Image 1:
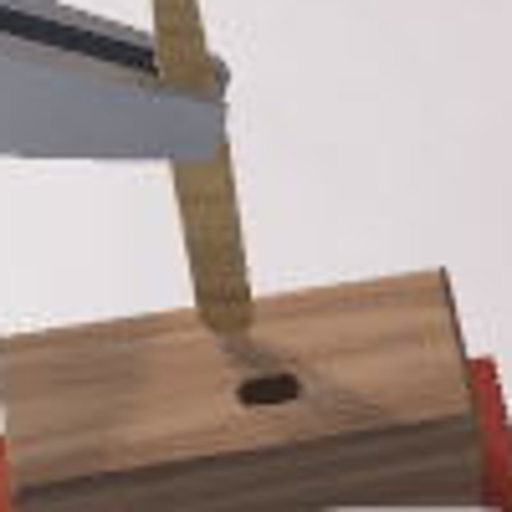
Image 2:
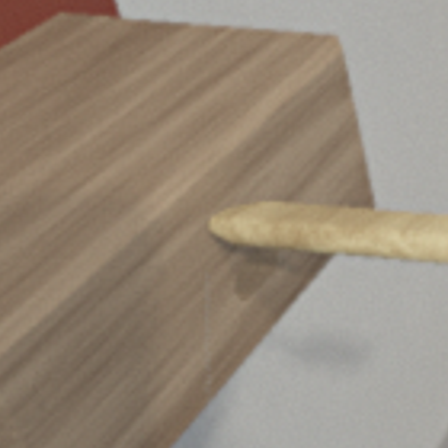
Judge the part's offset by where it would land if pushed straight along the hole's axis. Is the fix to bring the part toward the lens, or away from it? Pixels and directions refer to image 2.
Away from the lens, 10.5 mm.
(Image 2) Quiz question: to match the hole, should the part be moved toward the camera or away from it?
Away from it
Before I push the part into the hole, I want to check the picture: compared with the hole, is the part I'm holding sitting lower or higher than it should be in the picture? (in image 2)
higher
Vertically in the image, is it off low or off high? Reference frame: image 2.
High
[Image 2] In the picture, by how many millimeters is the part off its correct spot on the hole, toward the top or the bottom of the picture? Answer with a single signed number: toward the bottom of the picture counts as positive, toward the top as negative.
-5.5 mm
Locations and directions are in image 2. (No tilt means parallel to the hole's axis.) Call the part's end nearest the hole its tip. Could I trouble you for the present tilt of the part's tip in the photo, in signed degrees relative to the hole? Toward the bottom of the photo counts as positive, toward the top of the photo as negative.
+2°
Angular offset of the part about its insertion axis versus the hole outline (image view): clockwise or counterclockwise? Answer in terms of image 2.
clockwise
